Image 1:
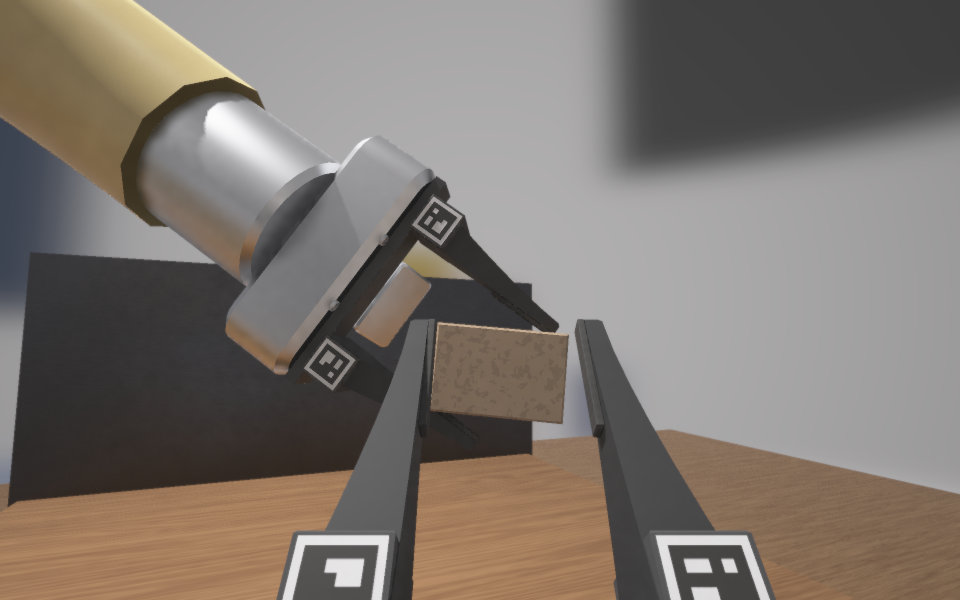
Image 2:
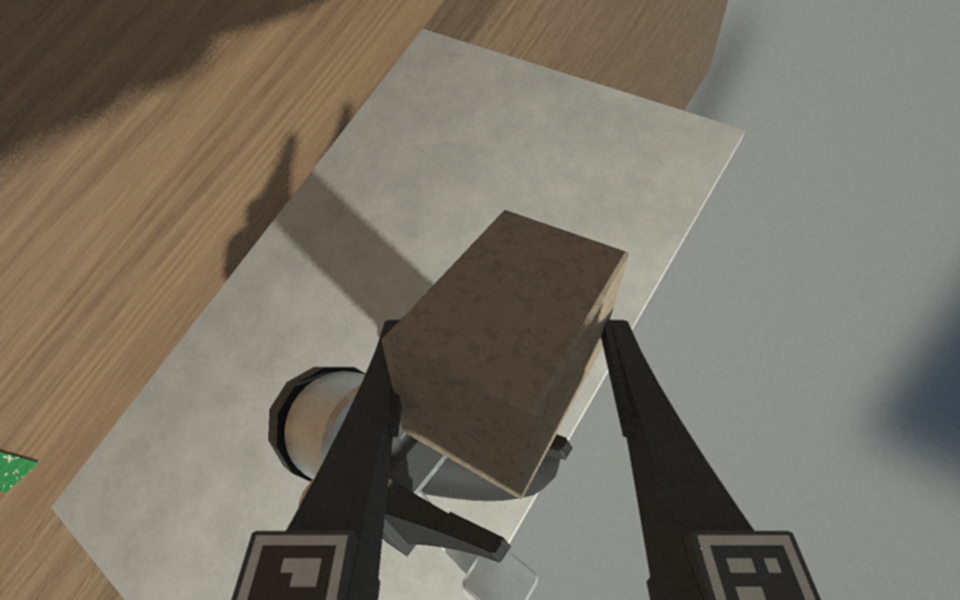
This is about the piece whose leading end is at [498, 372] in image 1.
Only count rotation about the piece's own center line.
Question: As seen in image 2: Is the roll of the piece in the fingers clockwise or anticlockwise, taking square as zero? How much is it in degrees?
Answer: 31° clockwise

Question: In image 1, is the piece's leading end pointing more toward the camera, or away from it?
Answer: toward

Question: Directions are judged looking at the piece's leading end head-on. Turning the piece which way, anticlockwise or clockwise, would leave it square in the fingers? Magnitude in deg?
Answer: 31° clockwise
